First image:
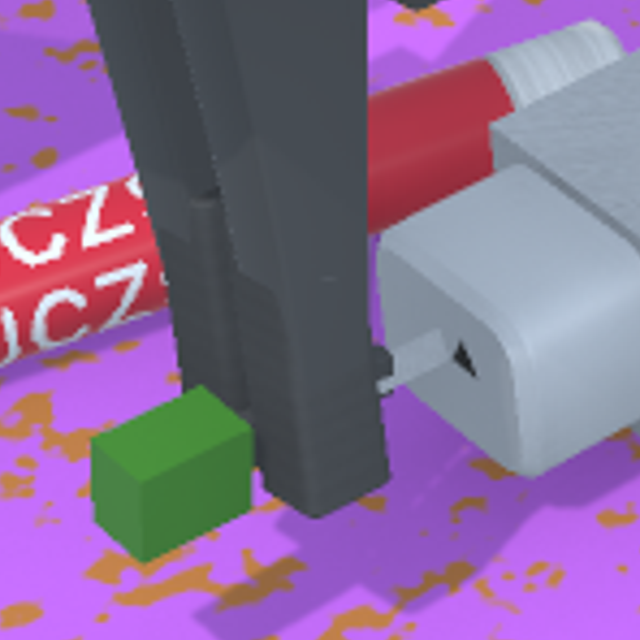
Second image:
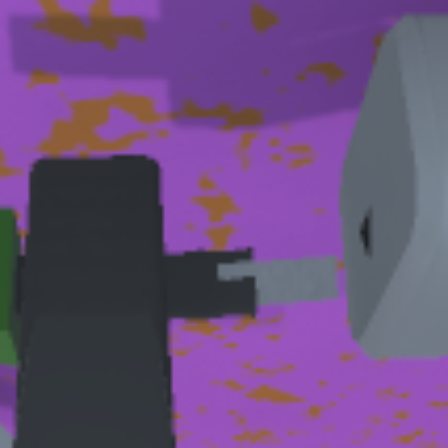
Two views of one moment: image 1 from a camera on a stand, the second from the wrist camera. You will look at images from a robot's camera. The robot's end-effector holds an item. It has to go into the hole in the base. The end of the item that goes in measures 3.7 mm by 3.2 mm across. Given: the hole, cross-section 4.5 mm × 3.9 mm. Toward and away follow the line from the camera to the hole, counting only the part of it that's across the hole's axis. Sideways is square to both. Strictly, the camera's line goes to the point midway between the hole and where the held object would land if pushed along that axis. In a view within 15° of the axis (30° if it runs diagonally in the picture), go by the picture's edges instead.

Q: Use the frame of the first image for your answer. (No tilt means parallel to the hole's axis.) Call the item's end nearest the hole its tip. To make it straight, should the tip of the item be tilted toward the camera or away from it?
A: The tip should be tilted 5° toward the camera.

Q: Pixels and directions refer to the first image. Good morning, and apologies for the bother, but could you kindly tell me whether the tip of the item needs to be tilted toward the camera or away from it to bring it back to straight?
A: Toward

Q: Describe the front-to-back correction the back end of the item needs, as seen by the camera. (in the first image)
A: Leaning away from the camera

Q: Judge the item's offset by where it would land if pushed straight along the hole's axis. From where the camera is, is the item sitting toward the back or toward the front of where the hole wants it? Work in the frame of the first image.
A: front

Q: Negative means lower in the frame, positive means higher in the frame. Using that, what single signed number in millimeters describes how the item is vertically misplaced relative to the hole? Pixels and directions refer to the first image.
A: +3 mm

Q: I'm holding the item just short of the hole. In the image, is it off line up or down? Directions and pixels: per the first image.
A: up

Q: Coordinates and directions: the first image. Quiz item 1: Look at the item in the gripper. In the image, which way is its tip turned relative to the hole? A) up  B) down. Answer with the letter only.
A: B

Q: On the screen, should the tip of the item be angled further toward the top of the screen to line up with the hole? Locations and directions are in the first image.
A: Yes
